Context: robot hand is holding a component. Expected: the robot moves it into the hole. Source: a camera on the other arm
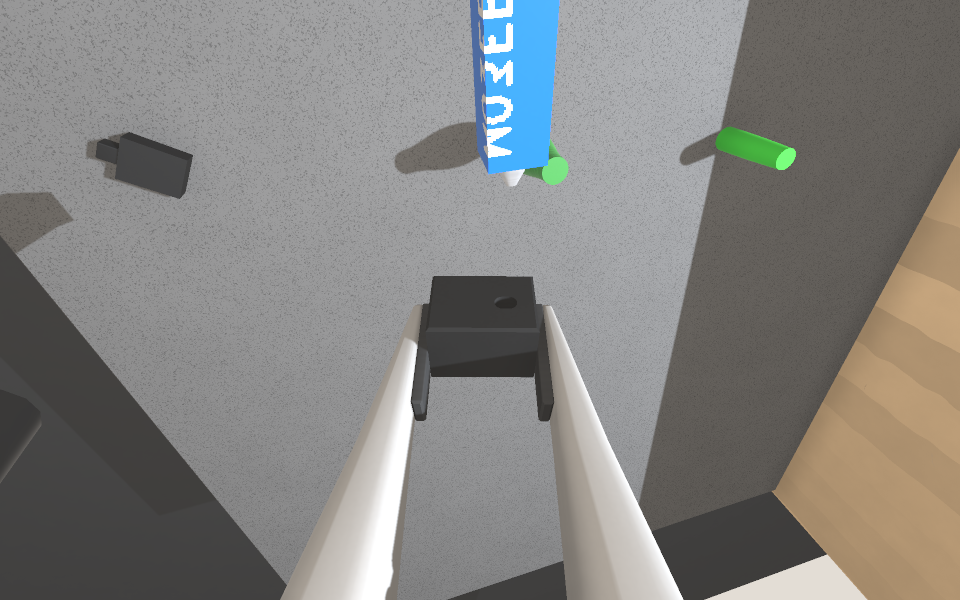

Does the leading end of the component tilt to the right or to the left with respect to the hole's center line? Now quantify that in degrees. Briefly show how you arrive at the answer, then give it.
Leading end at (511, 184)
20 mm back along its center line: (512, 57)
If it were straight, that would be at (517, 56)
The difference has a component of 5.6 px to the left
At about 7.08 px/mm, that's 5.6 / 7.08 = 0.8 mm
Its tail end leans asin(0.8 / 20) = 2° that way, so its leading end points to the right
Answer: 2° right
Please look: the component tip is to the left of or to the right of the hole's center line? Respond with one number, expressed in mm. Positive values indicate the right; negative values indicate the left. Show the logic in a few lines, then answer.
Leading end at (511, 184), hole at (505, 302)
Gap along the axis ≈ 28.4 mm
Pushed straight in, it lands at (505, 302)
Its miss has a component of 0.6 px to the left
Scale that way ≈ 4.58 px/mm
Offset = 0.6 / 4.58 = 0.1 mm
Answer: -0.1
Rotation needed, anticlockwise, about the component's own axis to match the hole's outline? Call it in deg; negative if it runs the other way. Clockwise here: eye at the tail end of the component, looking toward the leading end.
-12
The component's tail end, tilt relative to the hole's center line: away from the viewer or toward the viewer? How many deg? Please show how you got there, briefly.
If it were straight, the component would be seen about 62° from end-on
It's seen about 60° from end-on
Its tail end leans 62 - 60 = 2° toward the viewer, so its leading end points away from the viewer
Answer: 2° toward
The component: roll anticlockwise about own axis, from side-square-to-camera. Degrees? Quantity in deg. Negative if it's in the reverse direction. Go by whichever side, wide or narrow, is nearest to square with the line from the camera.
15
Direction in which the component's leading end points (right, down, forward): [0.04, 0.71, 0.70]
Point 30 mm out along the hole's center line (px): (512, 175)
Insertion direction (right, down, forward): [0.00, 0.73, 0.69]
